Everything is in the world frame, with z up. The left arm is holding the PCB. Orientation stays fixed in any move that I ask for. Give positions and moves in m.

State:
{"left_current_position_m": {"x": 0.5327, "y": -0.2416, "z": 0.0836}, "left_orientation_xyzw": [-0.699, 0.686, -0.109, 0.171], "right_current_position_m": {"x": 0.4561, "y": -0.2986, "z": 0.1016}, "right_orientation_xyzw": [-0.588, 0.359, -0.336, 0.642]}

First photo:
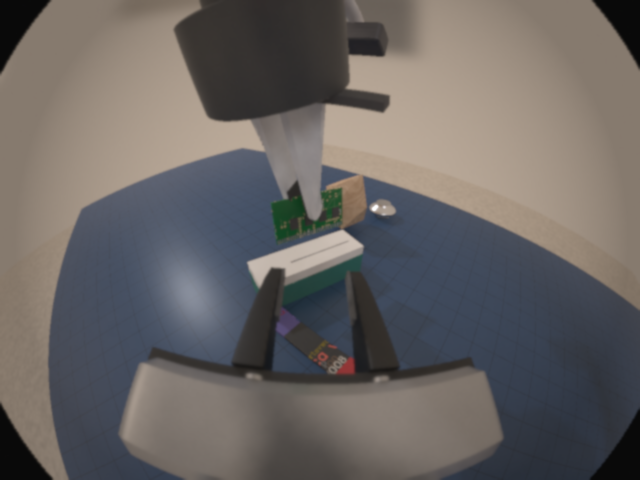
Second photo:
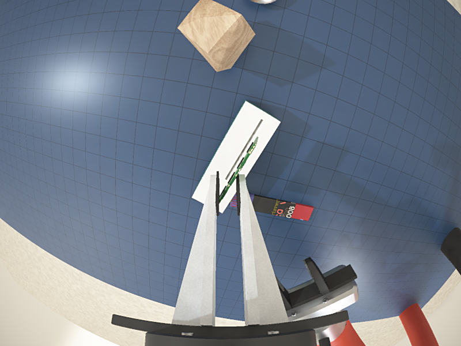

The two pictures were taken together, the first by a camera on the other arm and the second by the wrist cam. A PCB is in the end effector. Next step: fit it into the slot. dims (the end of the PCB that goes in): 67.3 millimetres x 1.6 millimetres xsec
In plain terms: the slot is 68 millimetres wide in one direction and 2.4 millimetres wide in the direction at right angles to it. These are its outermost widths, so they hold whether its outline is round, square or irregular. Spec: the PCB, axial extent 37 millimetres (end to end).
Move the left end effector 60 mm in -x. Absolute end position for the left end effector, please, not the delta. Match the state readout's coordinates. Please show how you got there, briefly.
Now at {"x": 0.5327, "y": -0.2416, "z": 0.0836}
Move by {"x": -0.0600, "y": 0.0000, "z": 0.0000}
x: 0.5327 - 0.0600 = 0.4727
y: -0.2416 + 0.0000 = -0.2416
z: 0.0836 + 0.0000 = 0.0836
Answer: {"x": 0.4727, "y": -0.2416, "z": 0.0836}
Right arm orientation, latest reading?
[-0.588, 0.359, -0.336, 0.642]
